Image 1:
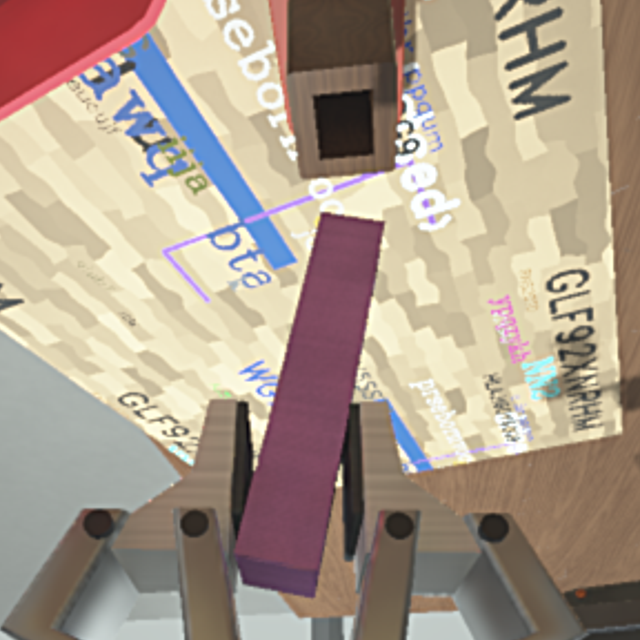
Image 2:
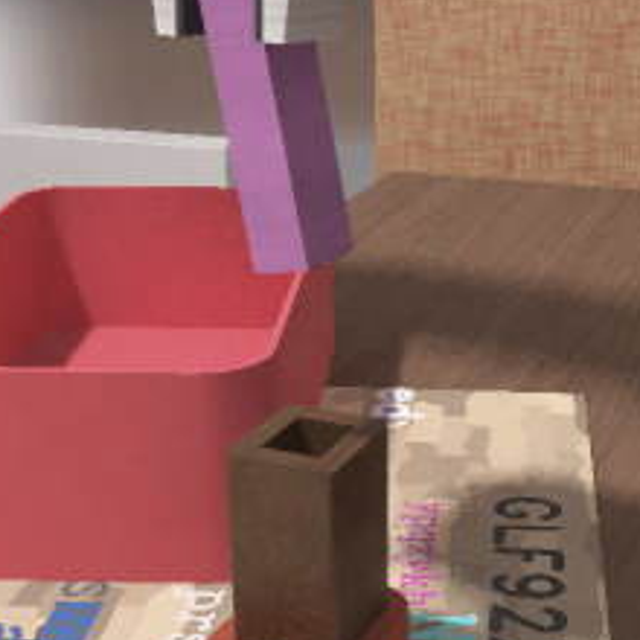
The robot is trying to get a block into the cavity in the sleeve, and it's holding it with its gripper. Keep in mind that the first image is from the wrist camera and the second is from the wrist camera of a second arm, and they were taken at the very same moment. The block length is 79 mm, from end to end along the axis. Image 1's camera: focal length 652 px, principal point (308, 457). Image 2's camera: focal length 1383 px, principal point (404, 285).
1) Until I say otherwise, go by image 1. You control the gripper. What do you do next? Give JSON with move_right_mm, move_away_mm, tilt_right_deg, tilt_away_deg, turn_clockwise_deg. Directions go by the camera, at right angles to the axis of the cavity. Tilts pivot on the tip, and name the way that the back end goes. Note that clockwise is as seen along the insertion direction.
{"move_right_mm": -0.1, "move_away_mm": 0.2, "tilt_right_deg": 11, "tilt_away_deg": 1, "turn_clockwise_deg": -7}
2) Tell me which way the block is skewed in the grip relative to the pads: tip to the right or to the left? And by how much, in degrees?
right, 11°
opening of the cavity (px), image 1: (344, 126)
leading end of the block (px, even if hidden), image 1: (350, 245)
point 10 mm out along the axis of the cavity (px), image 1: (346, 153)
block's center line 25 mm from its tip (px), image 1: (330, 333)
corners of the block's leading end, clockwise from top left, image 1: (323, 211), (383, 220), (374, 275), (320, 266)
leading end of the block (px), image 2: (305, 262)
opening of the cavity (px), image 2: (308, 436)
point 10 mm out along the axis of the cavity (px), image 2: (307, 394)
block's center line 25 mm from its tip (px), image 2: (283, 148)
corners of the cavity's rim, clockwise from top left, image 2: (259, 447), (298, 416), (356, 426), (319, 457)
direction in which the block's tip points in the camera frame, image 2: [0.17, 0.96, 0.21]
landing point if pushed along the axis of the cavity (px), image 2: (309, 436)
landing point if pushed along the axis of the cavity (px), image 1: (345, 125)
